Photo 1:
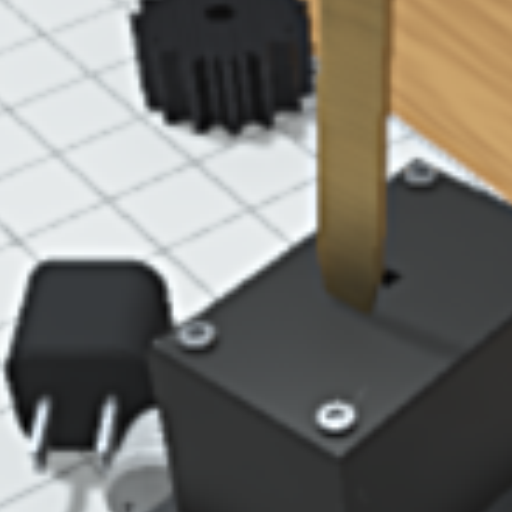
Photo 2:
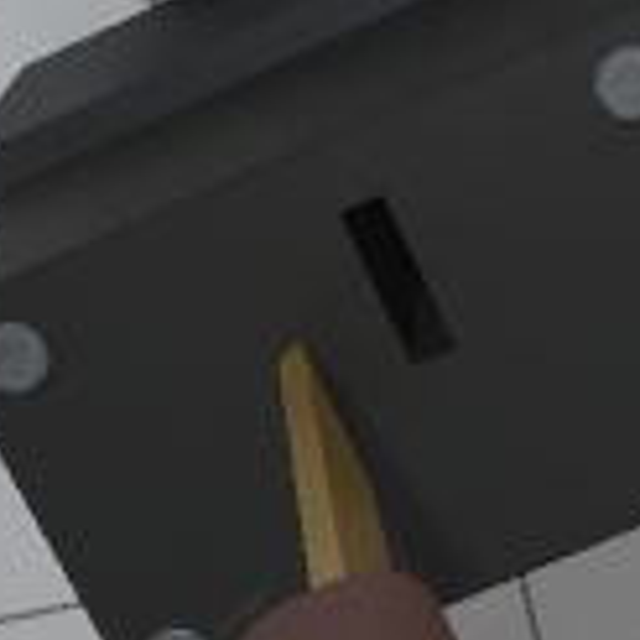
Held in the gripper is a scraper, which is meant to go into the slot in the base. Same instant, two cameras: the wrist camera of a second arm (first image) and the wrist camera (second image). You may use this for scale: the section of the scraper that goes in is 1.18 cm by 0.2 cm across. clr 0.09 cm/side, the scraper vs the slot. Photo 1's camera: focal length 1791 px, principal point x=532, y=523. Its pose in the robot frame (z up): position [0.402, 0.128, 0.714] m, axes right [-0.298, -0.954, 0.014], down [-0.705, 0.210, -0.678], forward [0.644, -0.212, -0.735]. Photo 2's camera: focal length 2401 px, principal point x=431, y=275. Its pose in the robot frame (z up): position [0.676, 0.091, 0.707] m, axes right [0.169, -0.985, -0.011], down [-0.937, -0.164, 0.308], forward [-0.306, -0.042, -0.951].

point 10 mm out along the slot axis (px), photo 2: x=394, y=324
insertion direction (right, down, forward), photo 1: [-0.01, 0.68, 0.74]
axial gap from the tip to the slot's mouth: 0.0013 m
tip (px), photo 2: x=319, y=396
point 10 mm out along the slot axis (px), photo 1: x=358, y=213
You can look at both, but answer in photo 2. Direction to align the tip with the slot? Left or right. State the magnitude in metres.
right, 0.0049 m
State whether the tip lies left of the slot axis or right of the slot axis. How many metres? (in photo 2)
left, 0.0049 m
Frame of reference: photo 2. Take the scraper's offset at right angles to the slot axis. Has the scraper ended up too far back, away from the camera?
Yes
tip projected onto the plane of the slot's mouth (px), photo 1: x=349, y=309
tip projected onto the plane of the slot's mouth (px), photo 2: x=320, y=390
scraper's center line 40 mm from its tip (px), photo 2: x=357, y=591
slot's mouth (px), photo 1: x=362, y=264
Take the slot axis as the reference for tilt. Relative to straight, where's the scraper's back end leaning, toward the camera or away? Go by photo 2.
It's leaning toward the camera.
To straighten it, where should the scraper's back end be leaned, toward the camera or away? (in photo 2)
It should be leaned away from the camera.
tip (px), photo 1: x=348, y=302
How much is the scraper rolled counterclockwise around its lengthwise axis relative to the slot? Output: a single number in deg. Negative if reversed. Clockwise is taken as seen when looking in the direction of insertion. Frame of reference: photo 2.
0
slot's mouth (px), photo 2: x=398, y=281
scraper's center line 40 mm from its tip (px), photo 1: x=354, y=61
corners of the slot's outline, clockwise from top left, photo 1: x=322, y=253, x=338, y=241, x=402, y=276, x=386, y=288
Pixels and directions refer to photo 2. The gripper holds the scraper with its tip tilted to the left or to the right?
The tip is tilted to the left.
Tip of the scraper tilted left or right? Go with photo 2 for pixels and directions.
Left
